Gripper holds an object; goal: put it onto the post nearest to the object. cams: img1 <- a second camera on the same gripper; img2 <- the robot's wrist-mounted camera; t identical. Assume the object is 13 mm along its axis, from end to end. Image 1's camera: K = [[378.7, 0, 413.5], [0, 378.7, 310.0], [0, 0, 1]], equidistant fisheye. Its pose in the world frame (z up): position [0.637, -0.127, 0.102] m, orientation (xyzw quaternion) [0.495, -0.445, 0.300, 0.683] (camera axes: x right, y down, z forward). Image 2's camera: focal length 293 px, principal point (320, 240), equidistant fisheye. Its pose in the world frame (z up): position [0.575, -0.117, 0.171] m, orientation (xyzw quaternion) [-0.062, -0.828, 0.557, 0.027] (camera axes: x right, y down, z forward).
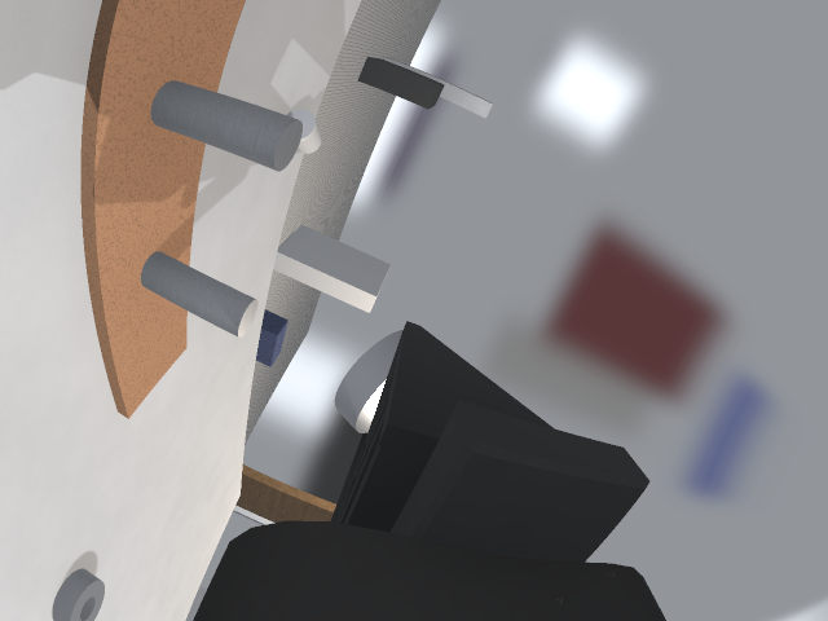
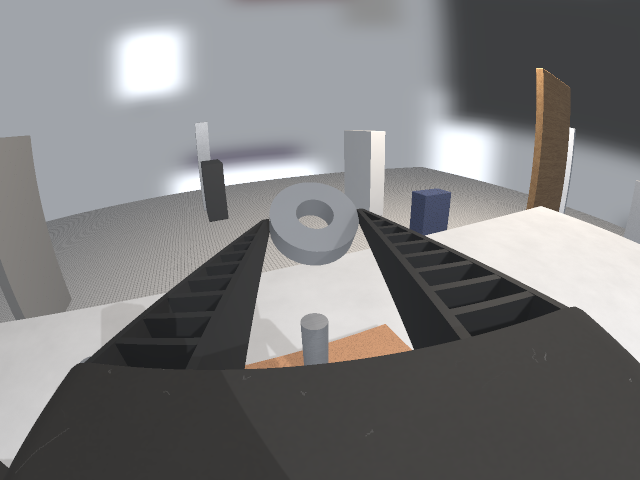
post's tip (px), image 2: (314, 321)
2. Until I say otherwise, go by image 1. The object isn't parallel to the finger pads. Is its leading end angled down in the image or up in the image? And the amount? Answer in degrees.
Can't tell exactly from this view: somewhere between 31° up and 2° up. I'd look again from closer, or from another side.
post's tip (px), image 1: (248, 318)
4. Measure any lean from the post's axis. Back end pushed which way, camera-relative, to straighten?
Away from the camera.
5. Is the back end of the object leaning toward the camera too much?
Yes
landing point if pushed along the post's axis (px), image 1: (254, 315)
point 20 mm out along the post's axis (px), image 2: (313, 293)
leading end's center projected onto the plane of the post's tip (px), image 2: (315, 314)
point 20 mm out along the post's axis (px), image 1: (291, 339)
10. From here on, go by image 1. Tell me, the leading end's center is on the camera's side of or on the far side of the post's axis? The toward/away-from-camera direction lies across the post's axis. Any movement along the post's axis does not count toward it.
far side
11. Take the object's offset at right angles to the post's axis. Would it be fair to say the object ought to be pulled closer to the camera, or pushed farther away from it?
pulled
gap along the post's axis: 57.0 mm
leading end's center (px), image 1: (377, 372)
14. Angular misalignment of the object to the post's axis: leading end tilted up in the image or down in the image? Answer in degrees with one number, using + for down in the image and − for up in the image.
-20
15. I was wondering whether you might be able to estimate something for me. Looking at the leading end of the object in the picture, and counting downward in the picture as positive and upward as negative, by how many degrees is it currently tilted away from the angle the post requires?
-20°
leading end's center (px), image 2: (311, 229)
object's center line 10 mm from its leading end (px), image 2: (314, 217)
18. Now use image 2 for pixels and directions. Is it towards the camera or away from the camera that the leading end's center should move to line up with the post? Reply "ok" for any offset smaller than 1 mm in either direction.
towards
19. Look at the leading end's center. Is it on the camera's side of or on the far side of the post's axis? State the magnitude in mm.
6.8 mm to the far side
